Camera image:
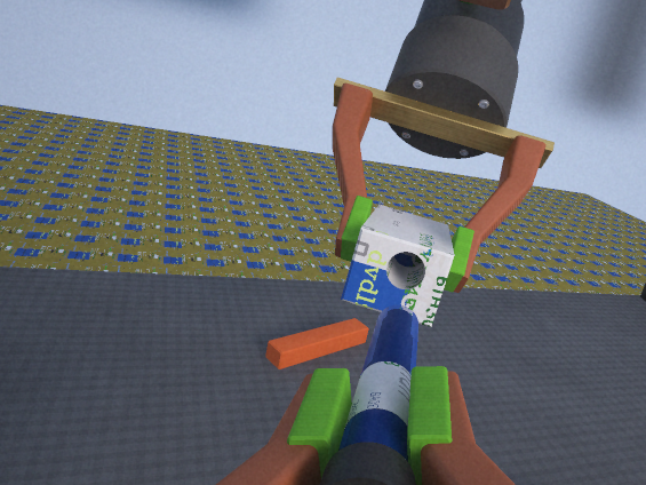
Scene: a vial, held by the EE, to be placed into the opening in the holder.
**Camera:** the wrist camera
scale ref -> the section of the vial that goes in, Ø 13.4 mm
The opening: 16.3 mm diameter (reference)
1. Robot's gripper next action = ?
Shift the vial 3.8 mm up in the image. Then slide it straight in.
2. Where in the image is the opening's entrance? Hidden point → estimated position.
(405, 270)
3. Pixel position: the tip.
(397, 323)
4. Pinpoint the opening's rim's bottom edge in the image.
(405, 289)
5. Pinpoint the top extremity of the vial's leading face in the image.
(397, 305)
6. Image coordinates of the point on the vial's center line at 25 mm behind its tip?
(392, 355)
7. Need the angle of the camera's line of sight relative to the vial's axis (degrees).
20
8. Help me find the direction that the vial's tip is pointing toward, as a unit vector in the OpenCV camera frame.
[0.06, -0.19, 0.98]
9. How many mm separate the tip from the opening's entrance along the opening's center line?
Can't tell exactly when looking along the axis: roughly 50 to 73 mm. A side view would help.
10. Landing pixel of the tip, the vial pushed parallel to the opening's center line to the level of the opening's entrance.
(405, 279)
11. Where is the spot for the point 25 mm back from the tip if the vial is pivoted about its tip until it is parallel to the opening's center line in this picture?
(392, 355)
